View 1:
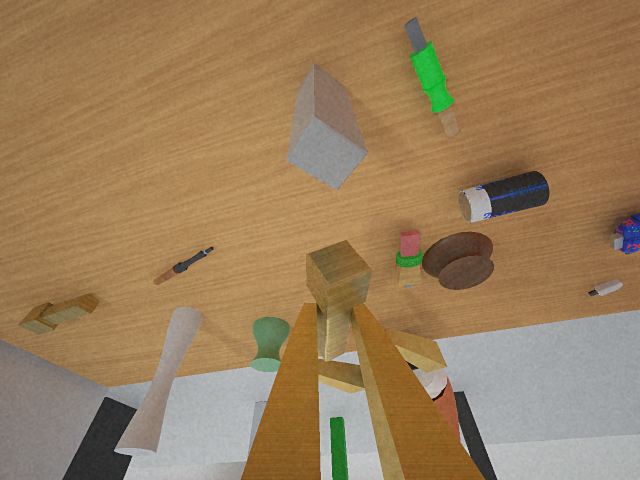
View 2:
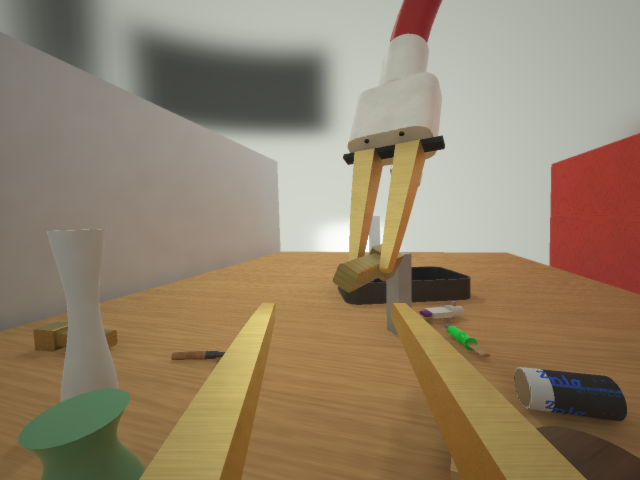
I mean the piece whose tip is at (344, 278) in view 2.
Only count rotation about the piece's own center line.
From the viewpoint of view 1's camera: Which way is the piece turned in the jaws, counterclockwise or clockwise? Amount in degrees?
27 degrees counterclockwise
